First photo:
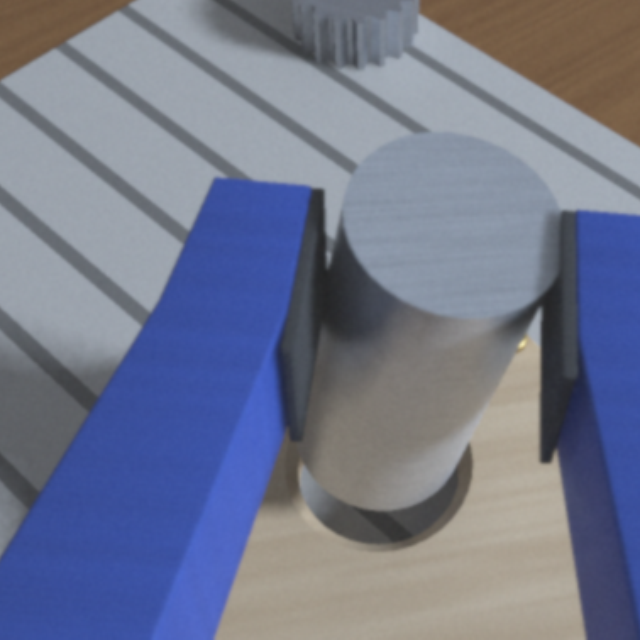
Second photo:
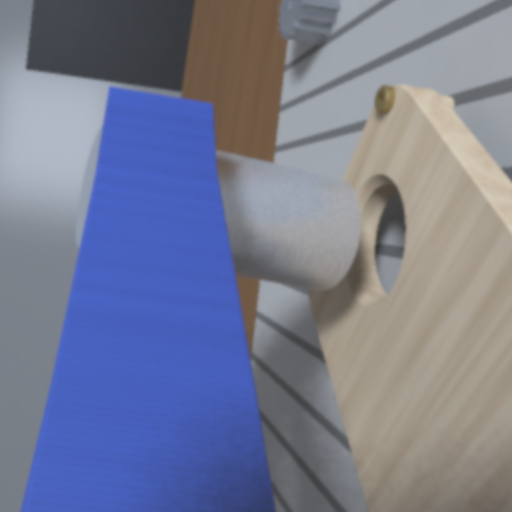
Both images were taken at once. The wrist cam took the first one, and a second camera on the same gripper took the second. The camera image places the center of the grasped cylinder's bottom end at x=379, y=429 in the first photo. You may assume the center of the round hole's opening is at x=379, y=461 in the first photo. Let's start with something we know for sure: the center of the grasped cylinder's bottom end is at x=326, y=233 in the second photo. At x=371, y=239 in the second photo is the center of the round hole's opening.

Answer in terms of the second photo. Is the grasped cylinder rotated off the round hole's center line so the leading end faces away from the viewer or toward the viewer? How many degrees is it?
away, 9 degrees
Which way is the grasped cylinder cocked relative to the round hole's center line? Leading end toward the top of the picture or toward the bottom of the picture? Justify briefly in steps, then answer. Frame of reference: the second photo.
Leading end at x=326, y=233
30 mm back along its center line: x=186, y=205
If it were straight, that would be at x=179, y=215
The difference has a component of 10.5 px toward the top of the picture
At about 5.21 px/mm, that's 10.5 / 5.21 = 2.0 mm
Its rear end leans asin(2.0 / 30) = 4° that way, so its leading end points toward the bottom of the picture
Final answer: down
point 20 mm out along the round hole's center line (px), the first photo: x=378, y=389
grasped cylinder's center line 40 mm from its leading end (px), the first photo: x=439, y=266
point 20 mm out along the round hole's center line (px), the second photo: x=275, y=227
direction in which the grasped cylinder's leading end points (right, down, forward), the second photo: [0.95, 0.20, 0.24]
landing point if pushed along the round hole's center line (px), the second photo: x=371, y=239
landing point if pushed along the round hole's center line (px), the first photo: x=379, y=461
